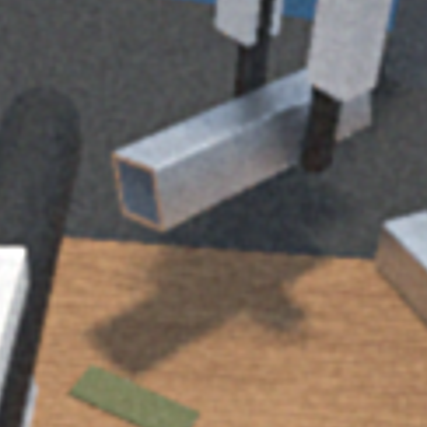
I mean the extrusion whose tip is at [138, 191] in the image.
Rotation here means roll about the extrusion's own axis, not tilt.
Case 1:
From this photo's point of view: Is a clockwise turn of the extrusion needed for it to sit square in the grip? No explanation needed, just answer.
yes
